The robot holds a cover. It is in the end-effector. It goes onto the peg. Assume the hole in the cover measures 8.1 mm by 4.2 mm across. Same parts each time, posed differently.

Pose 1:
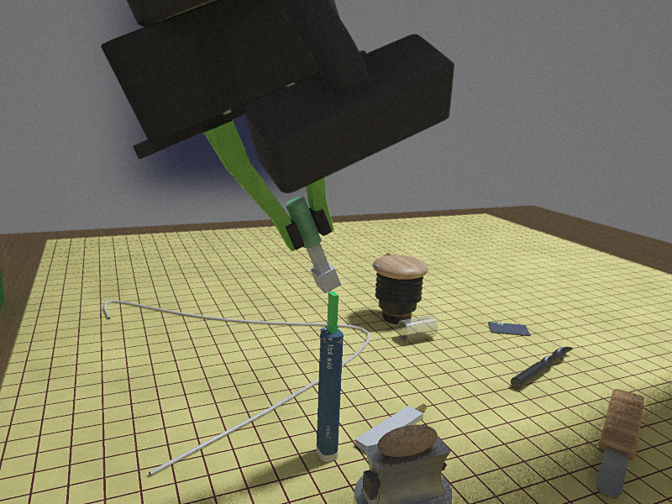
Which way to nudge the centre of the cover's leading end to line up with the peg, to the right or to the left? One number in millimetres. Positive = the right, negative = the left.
2.8
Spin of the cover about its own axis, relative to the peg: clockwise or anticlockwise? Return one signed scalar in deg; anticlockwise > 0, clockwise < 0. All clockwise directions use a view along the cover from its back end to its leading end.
-2
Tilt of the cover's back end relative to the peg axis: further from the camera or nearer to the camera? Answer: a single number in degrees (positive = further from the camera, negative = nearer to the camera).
-10
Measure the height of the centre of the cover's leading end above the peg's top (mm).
6.2

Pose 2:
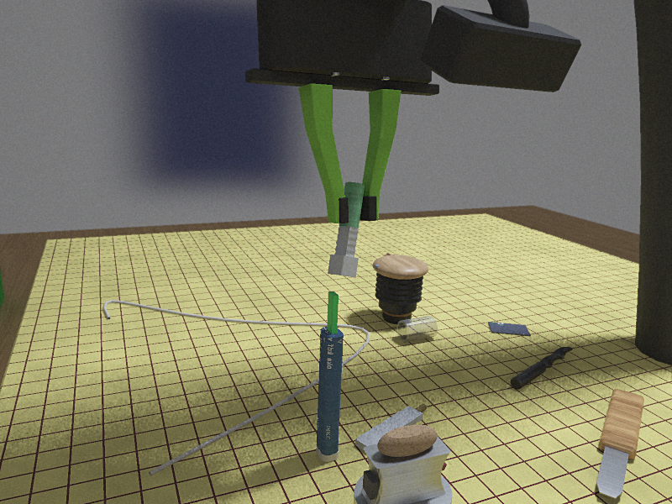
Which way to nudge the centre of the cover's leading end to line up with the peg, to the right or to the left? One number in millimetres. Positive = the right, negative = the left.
-4.4
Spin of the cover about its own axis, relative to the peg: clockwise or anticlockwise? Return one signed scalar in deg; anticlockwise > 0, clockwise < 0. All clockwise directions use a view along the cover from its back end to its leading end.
7
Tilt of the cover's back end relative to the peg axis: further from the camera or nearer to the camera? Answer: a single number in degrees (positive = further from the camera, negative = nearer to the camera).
19
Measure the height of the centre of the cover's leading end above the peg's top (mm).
10.8

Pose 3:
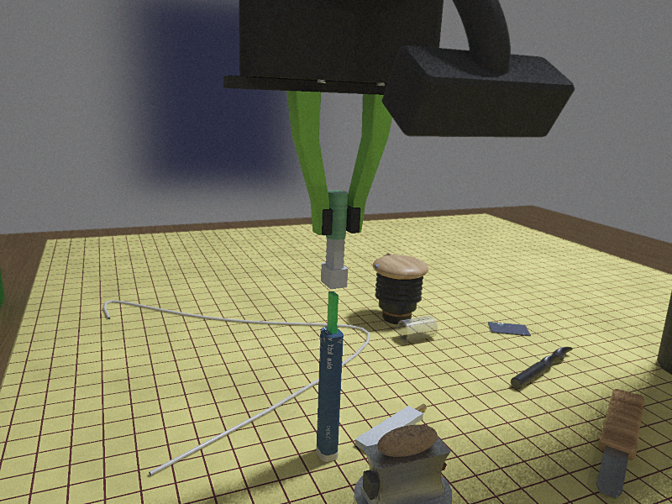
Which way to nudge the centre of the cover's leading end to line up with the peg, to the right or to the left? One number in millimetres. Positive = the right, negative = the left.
0.0
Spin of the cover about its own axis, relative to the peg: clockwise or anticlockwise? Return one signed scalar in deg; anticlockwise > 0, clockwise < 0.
0
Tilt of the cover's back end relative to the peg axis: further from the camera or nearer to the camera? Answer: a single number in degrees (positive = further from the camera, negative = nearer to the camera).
0
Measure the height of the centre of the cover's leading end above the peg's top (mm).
5.8
